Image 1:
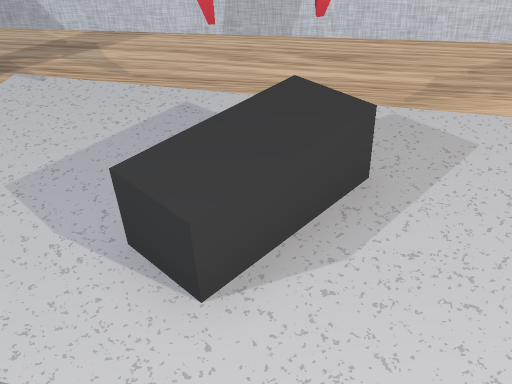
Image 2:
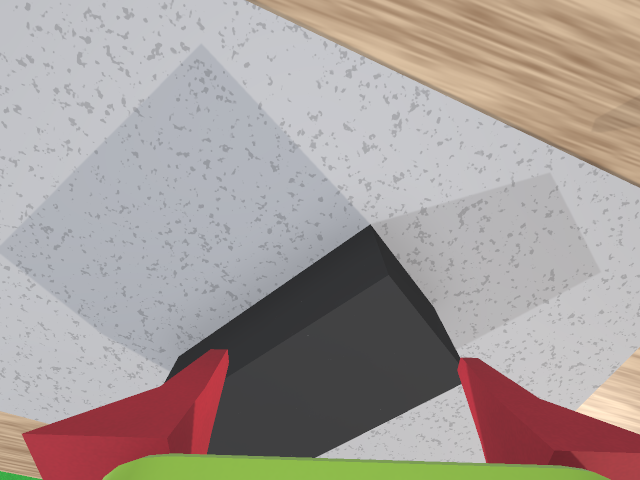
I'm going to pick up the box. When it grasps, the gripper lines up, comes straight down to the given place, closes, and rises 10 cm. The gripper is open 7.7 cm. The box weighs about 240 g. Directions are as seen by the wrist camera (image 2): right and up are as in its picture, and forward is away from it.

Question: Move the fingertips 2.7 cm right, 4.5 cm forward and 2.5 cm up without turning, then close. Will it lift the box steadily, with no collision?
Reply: No.

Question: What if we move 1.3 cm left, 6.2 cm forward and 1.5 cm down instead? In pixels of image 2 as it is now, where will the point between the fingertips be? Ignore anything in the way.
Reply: (309, 345)

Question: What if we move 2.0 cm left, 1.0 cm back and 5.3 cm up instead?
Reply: (280, 196)

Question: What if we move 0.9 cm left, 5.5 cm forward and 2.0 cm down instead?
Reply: (318, 360)

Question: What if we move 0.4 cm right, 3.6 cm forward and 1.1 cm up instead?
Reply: (347, 305)

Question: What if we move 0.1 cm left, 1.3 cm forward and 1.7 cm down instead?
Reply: (339, 393)

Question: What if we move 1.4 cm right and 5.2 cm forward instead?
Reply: (365, 321)

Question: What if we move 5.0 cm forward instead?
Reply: (336, 322)
